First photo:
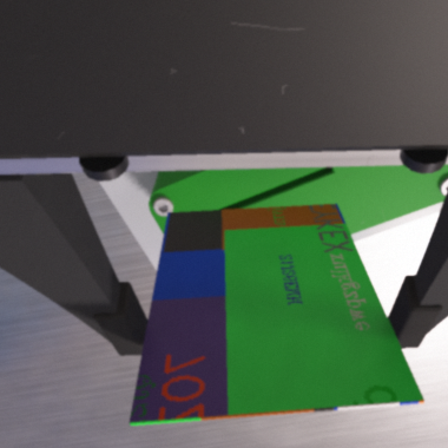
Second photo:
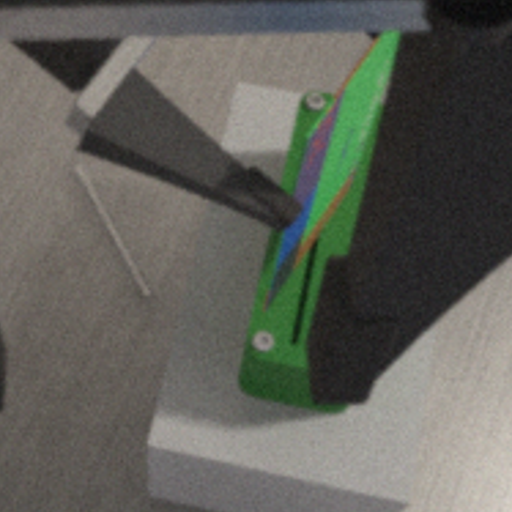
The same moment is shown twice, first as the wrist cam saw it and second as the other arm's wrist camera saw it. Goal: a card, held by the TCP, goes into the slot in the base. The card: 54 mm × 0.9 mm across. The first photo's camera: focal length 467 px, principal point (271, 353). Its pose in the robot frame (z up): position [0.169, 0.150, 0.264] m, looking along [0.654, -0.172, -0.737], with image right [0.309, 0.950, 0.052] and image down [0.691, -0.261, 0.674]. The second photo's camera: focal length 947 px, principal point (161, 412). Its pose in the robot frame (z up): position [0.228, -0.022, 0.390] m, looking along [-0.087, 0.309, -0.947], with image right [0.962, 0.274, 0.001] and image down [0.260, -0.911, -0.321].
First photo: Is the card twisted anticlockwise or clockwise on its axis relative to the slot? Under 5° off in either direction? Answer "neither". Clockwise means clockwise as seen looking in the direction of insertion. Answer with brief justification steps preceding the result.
Across its tip, its midline runs from (172, 213) to (332, 204)
Matched to the slot, that would run from (181, 238) to (329, 178)
So it's rolled about 20° clockwise
=> clockwise
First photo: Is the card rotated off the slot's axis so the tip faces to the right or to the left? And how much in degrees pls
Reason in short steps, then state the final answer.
Tip at (253, 209)
50 mm back along its center line: (264, 299)
If it were straight, that would be at (258, 301)
The difference has a component of 6.8 px to the right
At about 4.17 px/mm, that's 6.8 / 4.17 = 1.6 mm
Its back end leans asin(1.6 / 50) = 2° that way, so its tip points to the left
=> left, 2°
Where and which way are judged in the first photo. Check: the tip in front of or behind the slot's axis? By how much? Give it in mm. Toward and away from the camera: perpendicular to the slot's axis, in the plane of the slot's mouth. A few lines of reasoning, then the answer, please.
The first photo: tip at (253, 209), slot at (254, 199)
The second photo: tip at (307, 247), slot at (309, 268)
Let g be the gap along the axis, d the offset away from the first photo's camera, and s the offset to the right in the first photo
s ≈ -0.6 mm
In the first photo it looks 2.9 mm out along the axis: 0.41 g + 0.91 d = 2.9
In the second photo it looks 5.9 mm out along the axis: 0.48 g - 0.21 d + 0.85 s = 5.9
Solving: g = 12.3 mm, d = -2.4 mm
=> in front, 2.4 mm
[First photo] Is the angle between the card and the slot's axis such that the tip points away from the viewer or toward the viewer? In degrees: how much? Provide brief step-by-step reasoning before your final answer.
If it were straight, the card would be seen about 25° from end-on
It's seen about 25° from end-on
Its back end leans 25 - 25 = 0°
=> 0°
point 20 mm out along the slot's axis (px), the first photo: (256, 227)
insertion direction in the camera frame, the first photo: [-0.05, -0.67, 0.74]
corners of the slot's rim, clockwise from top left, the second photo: (320, 196), (326, 197), (297, 344), (290, 342)
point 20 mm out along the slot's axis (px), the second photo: (318, 238)
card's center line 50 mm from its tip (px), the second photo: (336, 151)
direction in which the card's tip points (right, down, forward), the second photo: [-0.01, 0.35, 0.94]
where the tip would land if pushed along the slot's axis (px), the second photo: (301, 266)
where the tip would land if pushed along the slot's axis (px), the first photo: (252, 192)
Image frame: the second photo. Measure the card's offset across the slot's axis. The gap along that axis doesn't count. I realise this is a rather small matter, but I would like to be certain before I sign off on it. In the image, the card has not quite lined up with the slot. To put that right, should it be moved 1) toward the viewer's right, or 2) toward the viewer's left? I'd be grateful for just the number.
1
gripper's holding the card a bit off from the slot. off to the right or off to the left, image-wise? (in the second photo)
to the left
